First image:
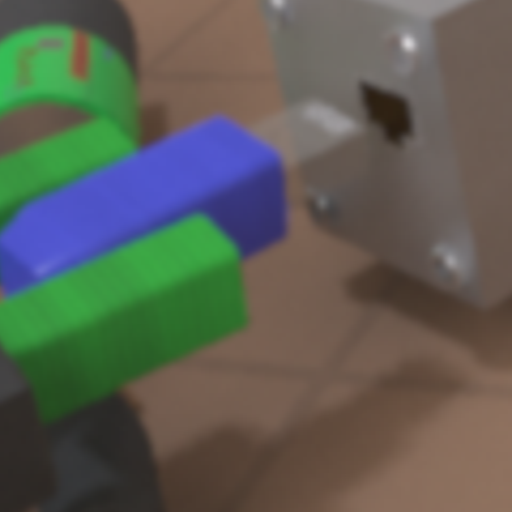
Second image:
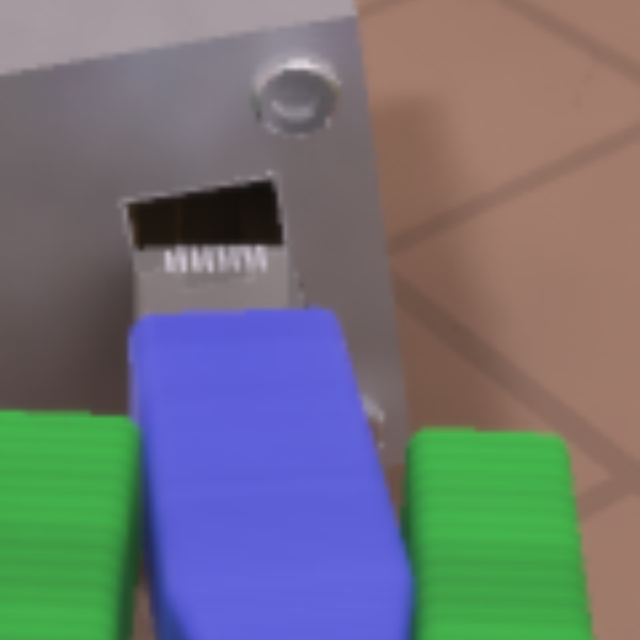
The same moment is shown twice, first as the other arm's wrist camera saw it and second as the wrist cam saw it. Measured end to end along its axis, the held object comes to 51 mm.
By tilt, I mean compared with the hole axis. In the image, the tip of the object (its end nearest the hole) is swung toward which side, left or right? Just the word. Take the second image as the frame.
left
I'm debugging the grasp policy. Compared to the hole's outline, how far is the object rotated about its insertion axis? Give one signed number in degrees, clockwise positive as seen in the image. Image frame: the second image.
9.9°
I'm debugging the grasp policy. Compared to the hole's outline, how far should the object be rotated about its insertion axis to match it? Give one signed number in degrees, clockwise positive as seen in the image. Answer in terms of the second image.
-9.9°
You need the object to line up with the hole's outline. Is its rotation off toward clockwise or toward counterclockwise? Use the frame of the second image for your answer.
It's off toward clockwise.
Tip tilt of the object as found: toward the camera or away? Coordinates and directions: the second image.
As found, the tip is tilted 3.9° away from the camera.
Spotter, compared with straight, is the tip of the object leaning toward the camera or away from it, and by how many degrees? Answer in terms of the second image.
Away from the camera, 3.9°
